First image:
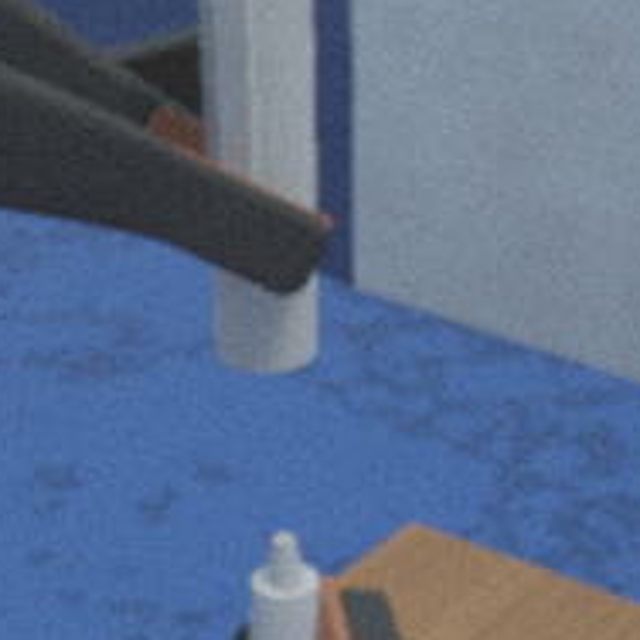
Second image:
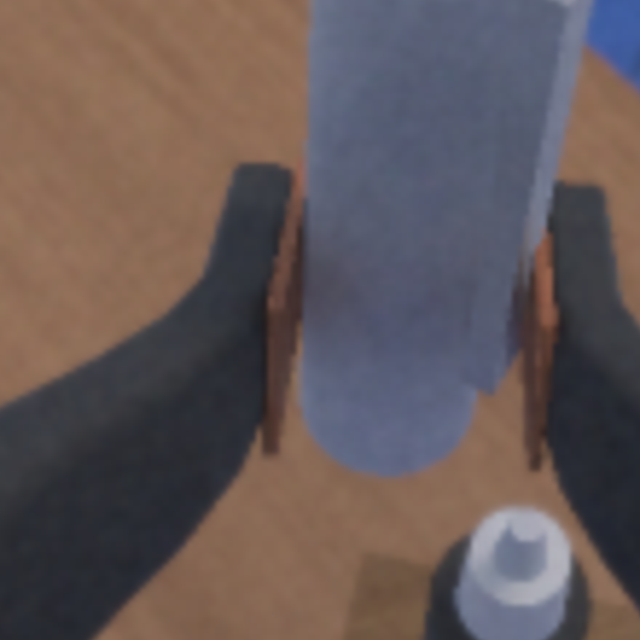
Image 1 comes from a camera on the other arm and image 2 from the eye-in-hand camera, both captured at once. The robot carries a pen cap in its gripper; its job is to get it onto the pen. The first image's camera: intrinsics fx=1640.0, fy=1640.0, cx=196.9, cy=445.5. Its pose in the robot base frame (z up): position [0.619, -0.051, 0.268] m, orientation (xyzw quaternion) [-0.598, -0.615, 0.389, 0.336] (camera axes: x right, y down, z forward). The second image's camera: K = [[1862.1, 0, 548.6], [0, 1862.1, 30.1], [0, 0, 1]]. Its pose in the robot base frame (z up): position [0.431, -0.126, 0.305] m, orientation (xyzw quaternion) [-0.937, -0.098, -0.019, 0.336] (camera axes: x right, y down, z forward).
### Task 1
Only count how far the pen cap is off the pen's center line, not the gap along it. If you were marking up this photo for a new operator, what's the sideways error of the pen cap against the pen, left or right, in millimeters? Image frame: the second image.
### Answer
Left, 12.8 mm
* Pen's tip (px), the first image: [283, 538]
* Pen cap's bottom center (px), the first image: [266, 351]
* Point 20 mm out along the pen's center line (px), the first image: [279, 404]
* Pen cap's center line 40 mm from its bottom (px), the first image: [257, 55]
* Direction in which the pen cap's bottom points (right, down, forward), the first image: [0.05, 0.87, 0.48]
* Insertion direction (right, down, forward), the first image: [0.05, 0.88, 0.47]
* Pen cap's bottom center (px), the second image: [387, 397]
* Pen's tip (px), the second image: [527, 525]
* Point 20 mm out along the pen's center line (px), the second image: [550, 417]
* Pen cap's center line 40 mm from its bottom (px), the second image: [420, 84]
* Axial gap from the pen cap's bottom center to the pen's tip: 21.5 mm
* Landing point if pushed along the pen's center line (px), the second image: [379, 515]
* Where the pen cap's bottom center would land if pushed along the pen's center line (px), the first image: [271, 491]
